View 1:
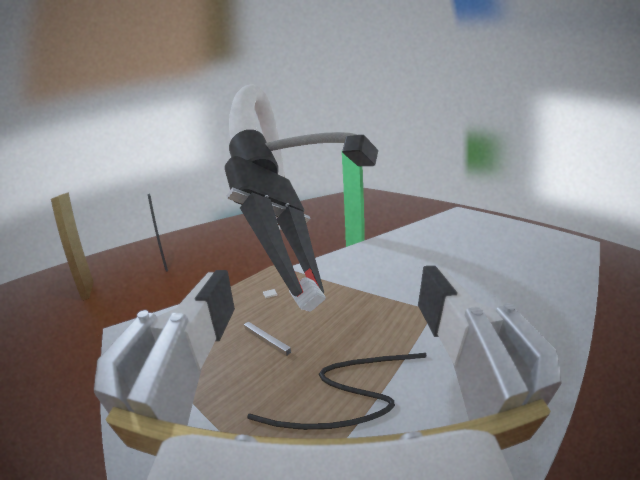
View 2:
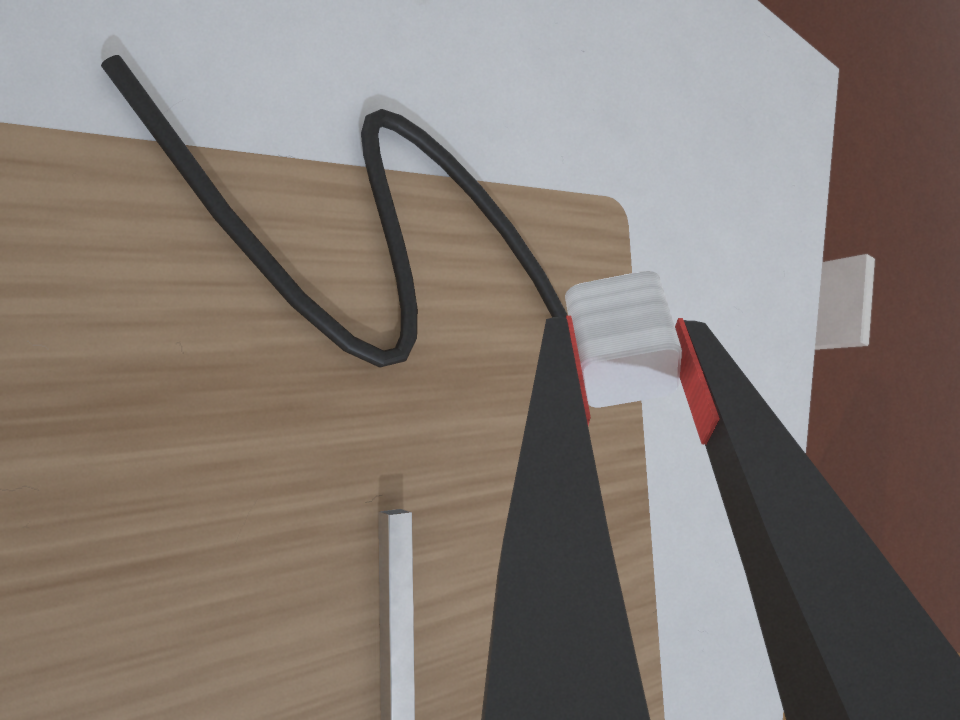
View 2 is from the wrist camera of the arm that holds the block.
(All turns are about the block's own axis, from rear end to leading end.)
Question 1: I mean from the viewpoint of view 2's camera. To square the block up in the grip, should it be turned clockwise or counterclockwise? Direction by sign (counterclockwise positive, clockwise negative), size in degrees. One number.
-16

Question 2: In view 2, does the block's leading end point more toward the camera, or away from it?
Away

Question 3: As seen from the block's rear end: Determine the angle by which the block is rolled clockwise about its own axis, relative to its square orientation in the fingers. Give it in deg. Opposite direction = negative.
-16

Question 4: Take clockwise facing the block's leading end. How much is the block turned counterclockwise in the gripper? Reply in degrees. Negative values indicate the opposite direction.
-16
